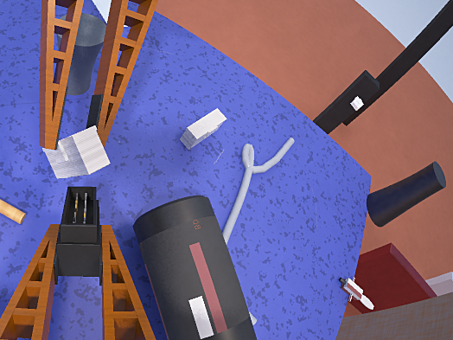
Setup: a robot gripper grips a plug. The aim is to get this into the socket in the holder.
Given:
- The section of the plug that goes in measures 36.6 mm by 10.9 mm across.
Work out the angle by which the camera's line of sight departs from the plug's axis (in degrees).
83.1
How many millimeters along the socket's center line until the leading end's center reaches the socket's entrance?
11.2 mm
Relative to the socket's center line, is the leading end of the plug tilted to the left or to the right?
Right
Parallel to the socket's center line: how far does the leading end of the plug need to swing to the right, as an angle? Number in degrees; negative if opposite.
-24.2
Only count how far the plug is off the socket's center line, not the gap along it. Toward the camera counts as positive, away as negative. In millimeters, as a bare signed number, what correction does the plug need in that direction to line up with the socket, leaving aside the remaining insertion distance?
9.5
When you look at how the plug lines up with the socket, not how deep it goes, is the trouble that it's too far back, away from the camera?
Yes
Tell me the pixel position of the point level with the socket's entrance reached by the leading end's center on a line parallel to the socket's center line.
(81, 194)
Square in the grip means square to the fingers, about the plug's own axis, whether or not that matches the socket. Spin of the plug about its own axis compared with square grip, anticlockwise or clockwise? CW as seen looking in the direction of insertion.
Anticlockwise
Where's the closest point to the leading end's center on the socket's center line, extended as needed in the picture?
(80, 179)
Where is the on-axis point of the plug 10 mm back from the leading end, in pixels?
(72, 152)
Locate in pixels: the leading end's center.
(81, 172)
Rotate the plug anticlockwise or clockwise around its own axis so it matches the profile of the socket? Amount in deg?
31.8° clockwise
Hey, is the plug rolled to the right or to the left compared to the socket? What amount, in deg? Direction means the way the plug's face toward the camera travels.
31.8° right
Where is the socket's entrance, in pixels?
(80, 203)
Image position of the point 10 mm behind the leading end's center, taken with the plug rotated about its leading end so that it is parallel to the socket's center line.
(81, 151)
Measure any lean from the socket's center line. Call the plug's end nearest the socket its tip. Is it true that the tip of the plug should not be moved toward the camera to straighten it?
Yes
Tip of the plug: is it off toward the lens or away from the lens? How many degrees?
Toward the lens, 12.5°
